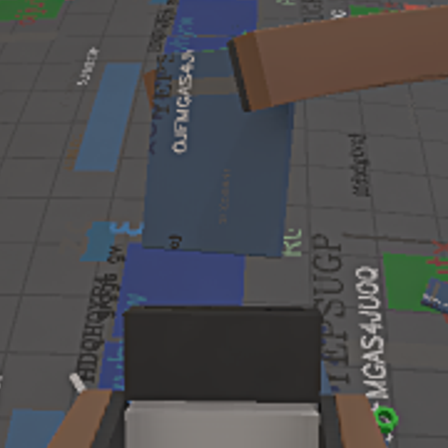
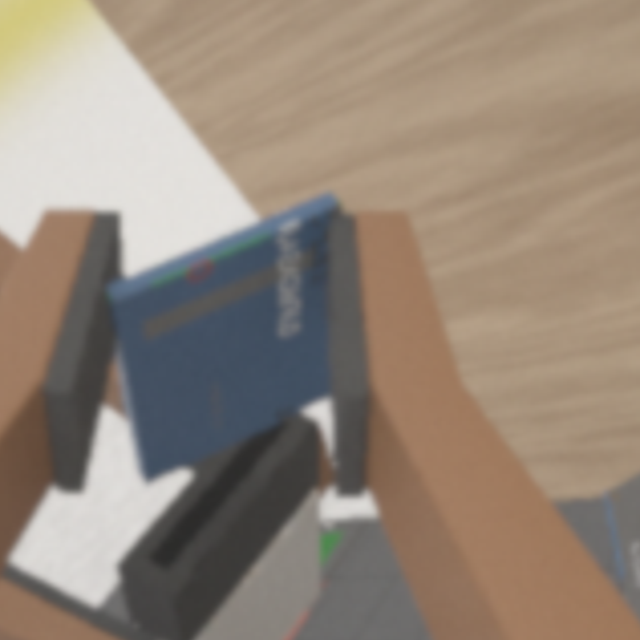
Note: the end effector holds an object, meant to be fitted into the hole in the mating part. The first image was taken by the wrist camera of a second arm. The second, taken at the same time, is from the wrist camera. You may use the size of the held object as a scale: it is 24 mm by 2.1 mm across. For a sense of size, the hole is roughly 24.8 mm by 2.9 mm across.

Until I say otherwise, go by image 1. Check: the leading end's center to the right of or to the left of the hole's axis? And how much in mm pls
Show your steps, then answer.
Leading end at x=208, y=252, hole at x=223, y=308
Gap along the axis ≈ 8.5 mm
Pushed straight in, it lands at x=208, y=307
Its miss has a component of 15.5 px to the left
Scale that way ≈ 6.48 px/mm
Offset = 15.5 / 6.48 = 2.4 mm
Final answer: Left, 2.4 mm

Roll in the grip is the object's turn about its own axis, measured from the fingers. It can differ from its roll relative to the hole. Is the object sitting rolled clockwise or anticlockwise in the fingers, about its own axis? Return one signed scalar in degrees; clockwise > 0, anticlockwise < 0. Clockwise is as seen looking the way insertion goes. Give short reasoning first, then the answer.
Across its leading end, its midline runs from x=144, y=248 to x=279, y=258
Square in the fingers, that would run from x=173, y=249 to x=250, y=256
So it's rolled about 30° anticlockwise
Final answer: -30

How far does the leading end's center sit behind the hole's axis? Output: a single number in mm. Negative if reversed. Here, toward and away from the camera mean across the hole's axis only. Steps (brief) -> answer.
Image 1: leading end at x=208, y=252, hole at x=223, y=308
Image 2: leading end at x=237, y=434, hole at x=220, y=488
Let g be the gap along the axis, d the offset away from image 1's camera, and s the offset to the right in image 1
s ≈ -2.4 mm
In image 1 it looks 8.6 mm out along the axis: 0.99 g + 0.13 d = 8.6
In image 2 it looks 2.5 mm across the axis (right is positive): 0.8 d - 0.6 s = 2.5
Solving: g = 8.5 mm, d = 1.3 mm
Final answer: 1.3

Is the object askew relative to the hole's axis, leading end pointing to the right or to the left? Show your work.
Leading end at x=208, y=252
30 mm back along its center line: x=224, y=62
If it were straight, that would be at x=212, y=59
The difference has a component of 12.6 px to the right
At about 6.56 px/mm, that's 12.6 / 6.56 = 1.9 mm
Its tail end leans asin(1.9 / 30) = 4° that way, so its leading end points to the left
Final answer: Left

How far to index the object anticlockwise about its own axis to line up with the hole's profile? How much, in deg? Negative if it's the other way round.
27

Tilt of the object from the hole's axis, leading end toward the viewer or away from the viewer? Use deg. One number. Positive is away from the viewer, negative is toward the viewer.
-3
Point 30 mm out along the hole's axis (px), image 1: x=226, y=112
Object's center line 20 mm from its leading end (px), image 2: x=230, y=324
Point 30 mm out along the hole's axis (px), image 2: x=202, y=311
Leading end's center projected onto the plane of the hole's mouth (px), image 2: x=241, y=478

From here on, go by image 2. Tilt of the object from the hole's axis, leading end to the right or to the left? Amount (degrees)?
0 deg
